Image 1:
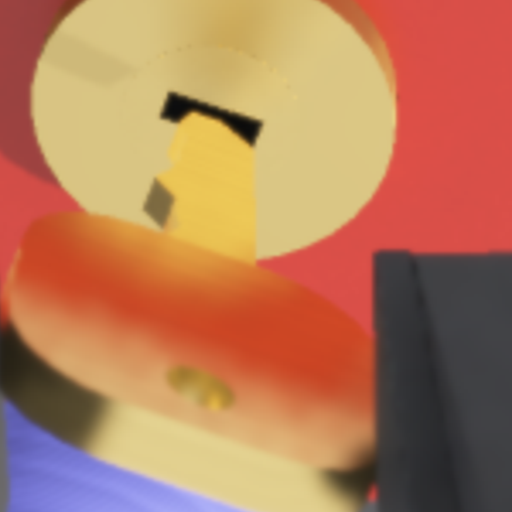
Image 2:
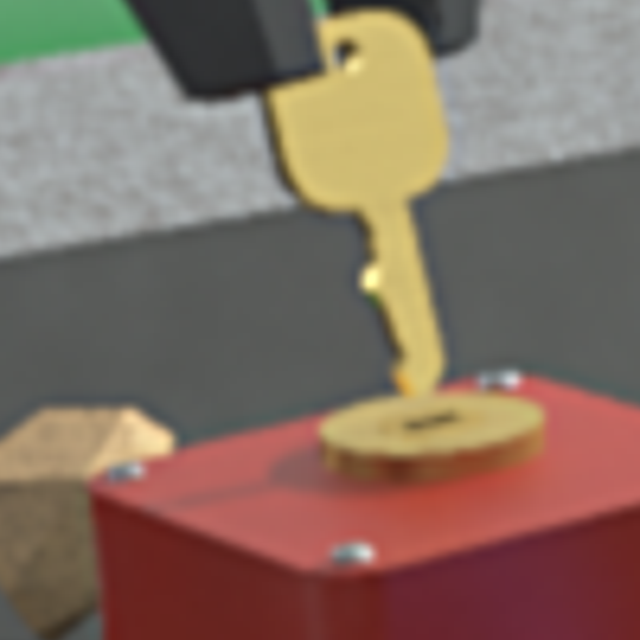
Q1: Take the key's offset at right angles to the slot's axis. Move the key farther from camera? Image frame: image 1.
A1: Yes
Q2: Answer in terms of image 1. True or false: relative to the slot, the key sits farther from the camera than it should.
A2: False
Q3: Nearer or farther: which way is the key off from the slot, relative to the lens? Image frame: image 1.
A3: Nearer
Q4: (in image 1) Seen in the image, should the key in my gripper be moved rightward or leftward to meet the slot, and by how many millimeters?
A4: Rightward, 1 mm
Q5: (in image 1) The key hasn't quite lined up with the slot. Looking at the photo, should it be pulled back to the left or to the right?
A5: It should be pulled back to the right.
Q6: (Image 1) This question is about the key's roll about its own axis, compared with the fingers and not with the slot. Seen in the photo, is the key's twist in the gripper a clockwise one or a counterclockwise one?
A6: It's a clockwise twist.
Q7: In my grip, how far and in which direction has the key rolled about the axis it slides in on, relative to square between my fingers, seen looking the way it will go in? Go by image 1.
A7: 22° clockwise
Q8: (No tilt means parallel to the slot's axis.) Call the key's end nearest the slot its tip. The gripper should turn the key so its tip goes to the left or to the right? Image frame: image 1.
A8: So the tip goes to the right.
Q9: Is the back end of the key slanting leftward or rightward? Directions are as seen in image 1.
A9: It slants rightward.
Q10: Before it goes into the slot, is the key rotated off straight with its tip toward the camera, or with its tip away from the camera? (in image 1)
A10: It's rotated with its tip away from the camera.
